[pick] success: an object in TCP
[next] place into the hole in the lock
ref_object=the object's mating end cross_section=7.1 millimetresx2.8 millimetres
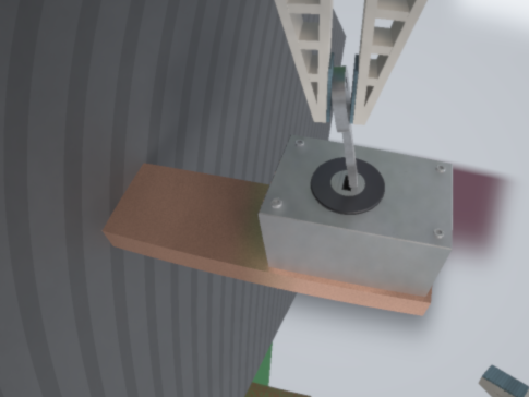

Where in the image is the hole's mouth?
(348, 182)
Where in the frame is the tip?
(354, 185)
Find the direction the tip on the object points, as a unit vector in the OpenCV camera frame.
[0.10, 0.60, 0.80]
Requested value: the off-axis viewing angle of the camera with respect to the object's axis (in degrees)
41
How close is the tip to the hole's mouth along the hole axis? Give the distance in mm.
1 mm
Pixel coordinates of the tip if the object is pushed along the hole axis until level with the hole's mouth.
(353, 187)
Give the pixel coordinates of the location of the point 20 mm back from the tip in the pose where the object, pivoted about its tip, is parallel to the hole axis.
(358, 146)
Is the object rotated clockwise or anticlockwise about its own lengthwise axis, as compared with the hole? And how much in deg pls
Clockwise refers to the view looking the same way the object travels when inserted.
8° anticlockwise
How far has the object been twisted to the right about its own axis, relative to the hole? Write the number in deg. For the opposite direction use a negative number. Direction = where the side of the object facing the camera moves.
+8
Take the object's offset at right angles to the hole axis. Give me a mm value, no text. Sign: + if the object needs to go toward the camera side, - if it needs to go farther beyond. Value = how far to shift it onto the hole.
-2
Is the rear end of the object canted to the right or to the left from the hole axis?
Left
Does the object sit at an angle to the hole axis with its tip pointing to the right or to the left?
Right
